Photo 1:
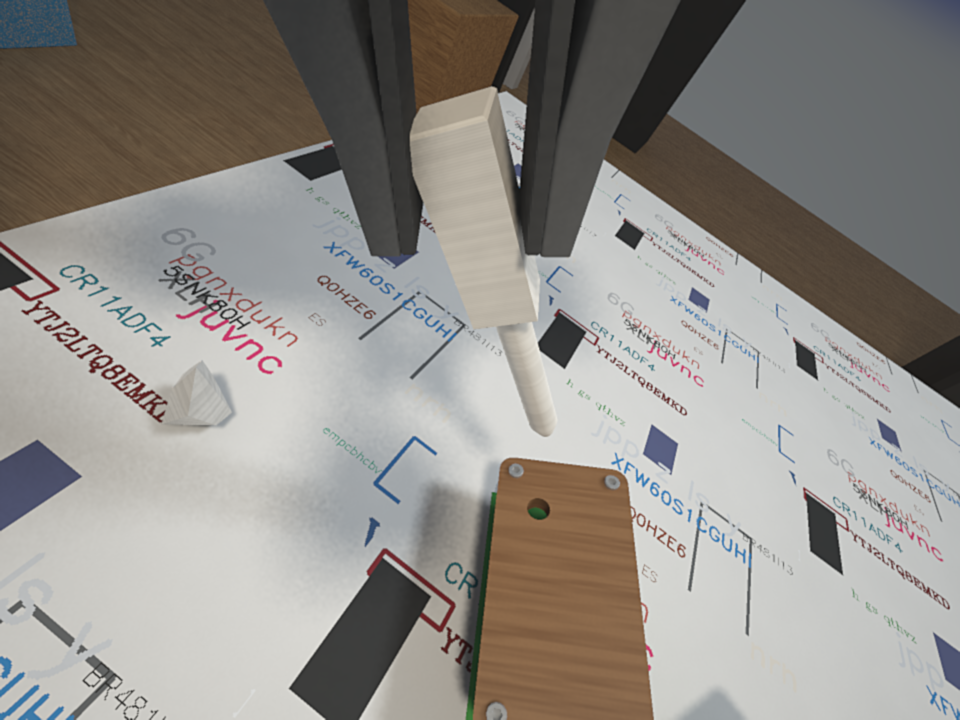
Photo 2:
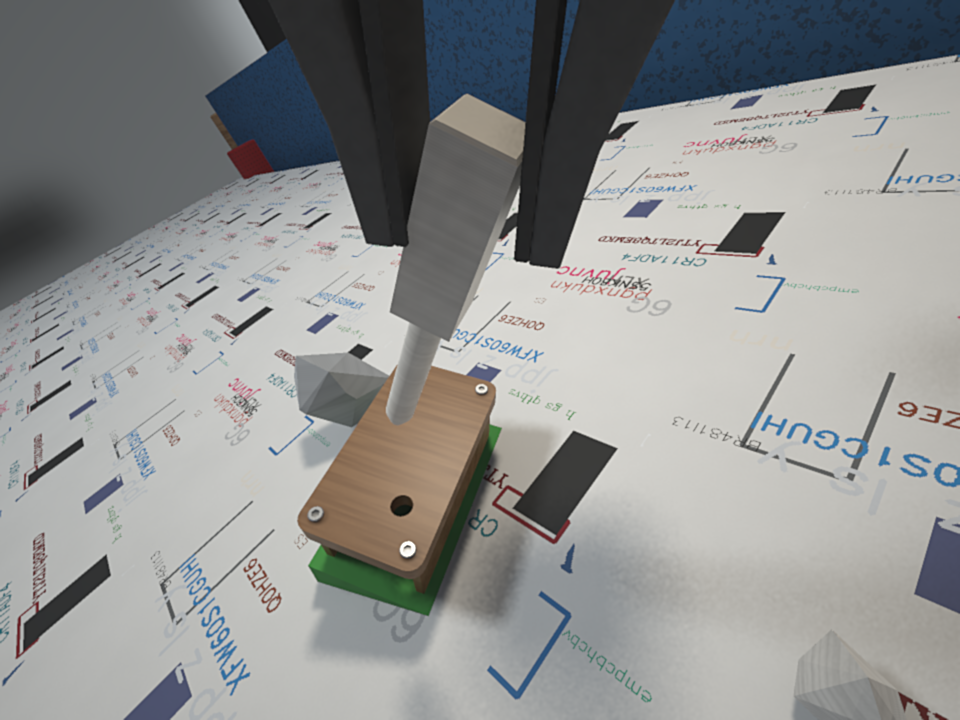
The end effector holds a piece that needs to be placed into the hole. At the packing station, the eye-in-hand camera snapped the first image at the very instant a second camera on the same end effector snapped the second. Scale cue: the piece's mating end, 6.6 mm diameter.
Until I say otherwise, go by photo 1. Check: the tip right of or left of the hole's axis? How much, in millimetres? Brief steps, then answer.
Tip at [546, 430], hole at [538, 508]
Gap along the axis ≈ 45.2 mm
Pushed straight in, it lands at [527, 513]
Its miss has a component of 9.7 px left
Scale that way ≈ 3.27 px/mm
Offset = 9.7 / 3.27 = 3.0 mm
=> left, 3.0 mm

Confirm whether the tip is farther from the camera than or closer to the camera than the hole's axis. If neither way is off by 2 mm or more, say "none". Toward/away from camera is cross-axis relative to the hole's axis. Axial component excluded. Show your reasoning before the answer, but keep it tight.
Photo 1: tip at [546, 430], hole at [538, 508]
Photo 2: tip at [397, 419], hole at [401, 505]
Let g be the gap along the axis, d the offset away from photo 1's camera, and s the offset to the right in photo 1
s ≈ -3.0 mm
In photo 1 it looks 17.5 mm out along the axis: 0.44 g + 0.9 d + 0.02 s = 17.5
In photo 2 it looks 19.7 mm out along the axis: 0.45 g - 0.58 d + 0.68 s = 19.7
Solving: g = 45.1 mm, d = -2.5 mm
=> closer
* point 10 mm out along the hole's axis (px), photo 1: [542, 493]
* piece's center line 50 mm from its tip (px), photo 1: [492, 252]
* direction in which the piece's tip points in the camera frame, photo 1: [0.29, 0.66, 0.69]
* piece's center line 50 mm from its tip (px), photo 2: [447, 260]
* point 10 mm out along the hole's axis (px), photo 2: [398, 490]
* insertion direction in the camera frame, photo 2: [-0.01, 0.67, 0.74]
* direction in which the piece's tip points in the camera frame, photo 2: [-0.28, 0.58, 0.76]
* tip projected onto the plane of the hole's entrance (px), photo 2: [414, 503]
